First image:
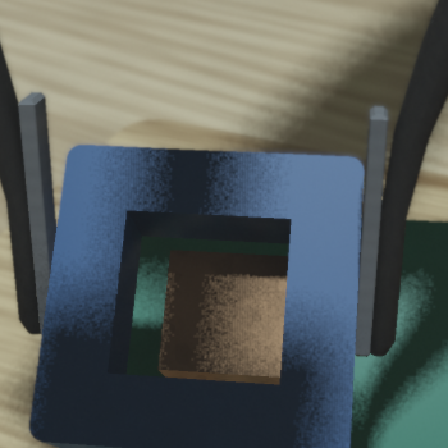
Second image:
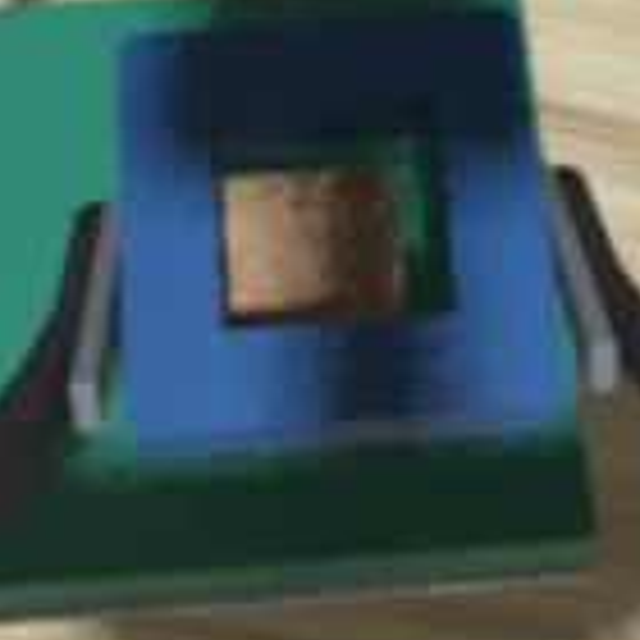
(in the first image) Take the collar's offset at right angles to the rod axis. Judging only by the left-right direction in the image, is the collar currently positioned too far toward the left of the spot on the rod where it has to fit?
Yes

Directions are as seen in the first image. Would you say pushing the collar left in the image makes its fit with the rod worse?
Yes
